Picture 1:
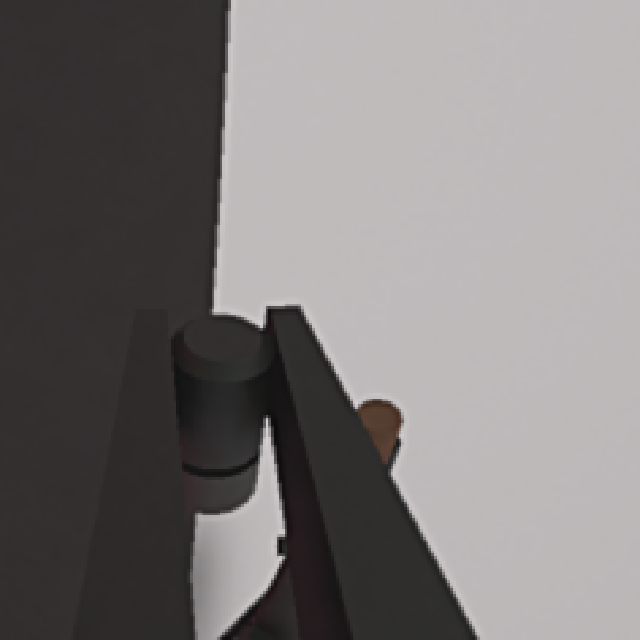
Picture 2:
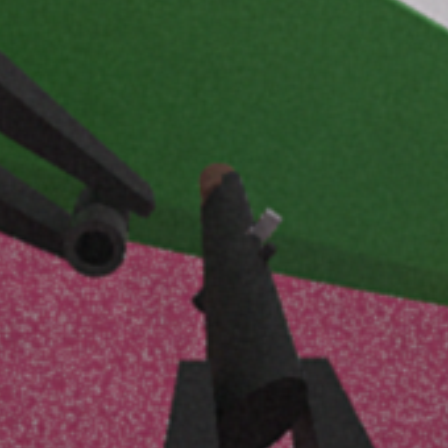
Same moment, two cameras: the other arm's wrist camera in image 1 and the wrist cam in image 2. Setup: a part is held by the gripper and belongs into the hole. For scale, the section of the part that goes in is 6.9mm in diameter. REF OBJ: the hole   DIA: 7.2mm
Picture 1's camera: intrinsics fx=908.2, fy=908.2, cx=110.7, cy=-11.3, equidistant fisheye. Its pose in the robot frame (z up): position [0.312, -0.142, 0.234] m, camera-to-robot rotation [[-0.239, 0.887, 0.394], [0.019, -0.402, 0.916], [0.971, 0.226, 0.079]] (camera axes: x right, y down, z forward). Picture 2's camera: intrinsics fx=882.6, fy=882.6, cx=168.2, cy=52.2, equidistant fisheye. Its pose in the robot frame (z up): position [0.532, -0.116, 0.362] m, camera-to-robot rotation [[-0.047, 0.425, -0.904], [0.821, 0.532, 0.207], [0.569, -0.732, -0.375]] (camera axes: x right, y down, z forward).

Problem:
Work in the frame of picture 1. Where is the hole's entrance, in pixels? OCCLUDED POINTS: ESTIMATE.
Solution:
[209, 480]

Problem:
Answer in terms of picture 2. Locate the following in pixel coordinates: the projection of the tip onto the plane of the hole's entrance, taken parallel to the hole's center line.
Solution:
[218, 178]

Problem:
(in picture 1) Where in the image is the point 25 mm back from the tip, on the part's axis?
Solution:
[337, 519]

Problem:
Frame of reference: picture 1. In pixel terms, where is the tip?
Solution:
[380, 415]

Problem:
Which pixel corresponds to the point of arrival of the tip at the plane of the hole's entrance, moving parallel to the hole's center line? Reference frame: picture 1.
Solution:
[380, 413]

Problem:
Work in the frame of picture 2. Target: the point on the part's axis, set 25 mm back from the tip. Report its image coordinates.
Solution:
[229, 246]

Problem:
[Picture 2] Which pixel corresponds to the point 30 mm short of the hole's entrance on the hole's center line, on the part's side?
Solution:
[79, 324]

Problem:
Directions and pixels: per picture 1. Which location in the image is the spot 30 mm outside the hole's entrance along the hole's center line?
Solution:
[195, 608]

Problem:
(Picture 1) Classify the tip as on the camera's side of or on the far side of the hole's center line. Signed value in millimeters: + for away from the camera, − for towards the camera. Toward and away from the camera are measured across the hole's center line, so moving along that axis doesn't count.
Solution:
16.9

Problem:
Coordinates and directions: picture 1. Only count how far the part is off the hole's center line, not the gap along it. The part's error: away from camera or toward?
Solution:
Away from the camera.

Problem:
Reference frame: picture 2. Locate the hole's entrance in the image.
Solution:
[94, 249]

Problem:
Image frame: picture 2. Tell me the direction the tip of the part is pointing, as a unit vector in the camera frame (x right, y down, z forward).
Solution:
[-0.02, -0.28, 0.96]

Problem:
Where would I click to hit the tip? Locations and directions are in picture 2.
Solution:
[218, 179]

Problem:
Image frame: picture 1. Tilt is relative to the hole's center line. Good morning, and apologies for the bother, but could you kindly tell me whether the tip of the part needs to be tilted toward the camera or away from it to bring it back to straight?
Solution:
Away

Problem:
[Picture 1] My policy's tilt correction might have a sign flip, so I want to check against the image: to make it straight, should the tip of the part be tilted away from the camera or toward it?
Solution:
The tip should be tilted away from the camera.
